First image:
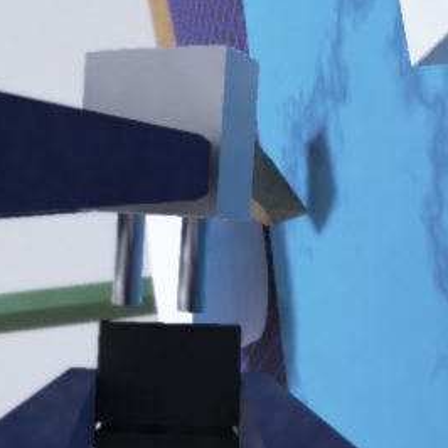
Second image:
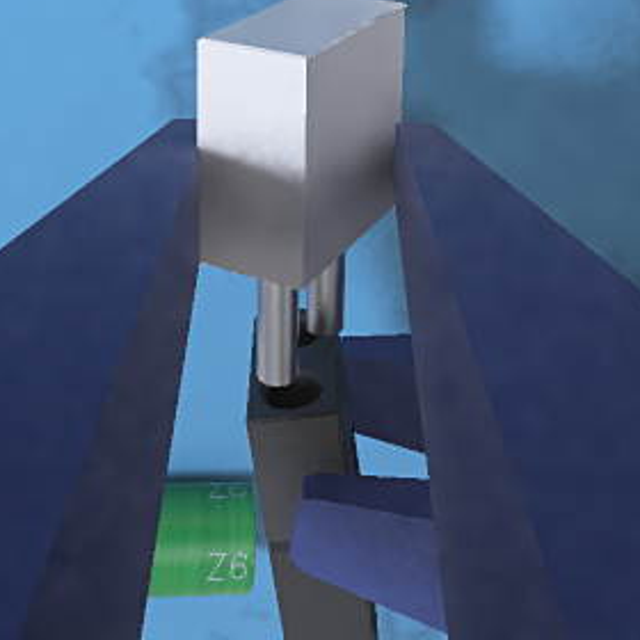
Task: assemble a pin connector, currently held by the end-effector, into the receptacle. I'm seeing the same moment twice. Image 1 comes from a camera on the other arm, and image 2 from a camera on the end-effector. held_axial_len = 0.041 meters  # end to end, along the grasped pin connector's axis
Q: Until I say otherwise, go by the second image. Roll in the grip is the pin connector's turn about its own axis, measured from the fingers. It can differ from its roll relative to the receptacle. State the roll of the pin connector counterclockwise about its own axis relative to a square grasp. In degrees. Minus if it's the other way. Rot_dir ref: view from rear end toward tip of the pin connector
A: -28
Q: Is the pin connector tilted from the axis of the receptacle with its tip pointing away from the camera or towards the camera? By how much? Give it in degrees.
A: towards, 1 degree
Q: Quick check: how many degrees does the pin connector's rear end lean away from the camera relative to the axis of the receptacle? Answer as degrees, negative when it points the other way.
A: 1
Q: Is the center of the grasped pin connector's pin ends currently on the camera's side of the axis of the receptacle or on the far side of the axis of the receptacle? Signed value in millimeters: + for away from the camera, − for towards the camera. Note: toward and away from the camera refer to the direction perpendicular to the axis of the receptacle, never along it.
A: -2.2
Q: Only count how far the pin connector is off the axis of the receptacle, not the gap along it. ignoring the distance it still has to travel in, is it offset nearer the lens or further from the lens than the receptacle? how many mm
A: nearer the lens, 2.2 mm
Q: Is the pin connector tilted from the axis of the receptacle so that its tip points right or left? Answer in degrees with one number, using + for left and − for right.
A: 9
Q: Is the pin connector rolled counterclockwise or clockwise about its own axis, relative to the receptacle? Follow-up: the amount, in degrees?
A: clockwise, 28 degrees
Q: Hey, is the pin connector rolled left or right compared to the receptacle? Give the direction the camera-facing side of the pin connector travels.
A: left
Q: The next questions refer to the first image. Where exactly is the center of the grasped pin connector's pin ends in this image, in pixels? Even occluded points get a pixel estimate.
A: [157, 307]
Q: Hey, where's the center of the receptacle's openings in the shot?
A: [170, 323]
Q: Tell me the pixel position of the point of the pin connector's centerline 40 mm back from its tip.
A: [172, 61]
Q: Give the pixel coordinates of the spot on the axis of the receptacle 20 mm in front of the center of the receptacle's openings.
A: [173, 203]
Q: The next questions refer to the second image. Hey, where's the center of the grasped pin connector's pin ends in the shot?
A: [302, 349]
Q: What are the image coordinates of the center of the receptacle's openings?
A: [293, 358]
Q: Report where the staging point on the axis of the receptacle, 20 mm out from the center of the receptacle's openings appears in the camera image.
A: [269, 209]
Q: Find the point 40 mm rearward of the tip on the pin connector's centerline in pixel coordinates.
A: [307, 26]
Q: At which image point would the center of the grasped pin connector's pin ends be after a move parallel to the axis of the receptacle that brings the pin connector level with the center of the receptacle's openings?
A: [304, 366]
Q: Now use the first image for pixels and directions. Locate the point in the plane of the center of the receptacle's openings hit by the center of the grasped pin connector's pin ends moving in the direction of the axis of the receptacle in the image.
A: [157, 322]
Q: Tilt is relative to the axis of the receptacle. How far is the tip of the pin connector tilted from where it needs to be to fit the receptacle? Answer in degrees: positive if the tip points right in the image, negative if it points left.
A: -2°
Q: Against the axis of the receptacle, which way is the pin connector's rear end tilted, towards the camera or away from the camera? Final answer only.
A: towards
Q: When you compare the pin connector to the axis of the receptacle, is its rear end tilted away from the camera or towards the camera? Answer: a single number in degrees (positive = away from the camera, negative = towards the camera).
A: -9
